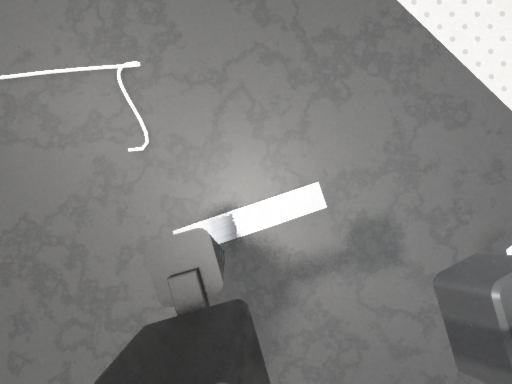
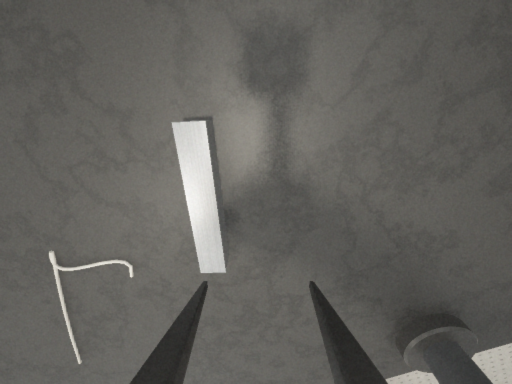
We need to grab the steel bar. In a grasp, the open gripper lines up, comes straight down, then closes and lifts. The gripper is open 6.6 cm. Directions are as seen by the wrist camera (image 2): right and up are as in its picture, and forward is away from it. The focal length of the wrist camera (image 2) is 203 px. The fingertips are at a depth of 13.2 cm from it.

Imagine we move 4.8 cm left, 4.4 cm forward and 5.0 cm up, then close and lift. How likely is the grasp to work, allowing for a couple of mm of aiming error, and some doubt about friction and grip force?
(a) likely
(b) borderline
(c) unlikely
b

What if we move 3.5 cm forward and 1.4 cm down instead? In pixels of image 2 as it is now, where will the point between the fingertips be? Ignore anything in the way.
(257, 281)

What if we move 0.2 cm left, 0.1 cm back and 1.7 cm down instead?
(254, 310)

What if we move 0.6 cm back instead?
(258, 288)

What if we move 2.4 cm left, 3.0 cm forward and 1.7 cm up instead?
(227, 245)

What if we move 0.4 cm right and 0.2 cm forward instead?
(264, 282)

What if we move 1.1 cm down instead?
(258, 300)

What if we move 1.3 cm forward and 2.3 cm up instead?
(258, 243)
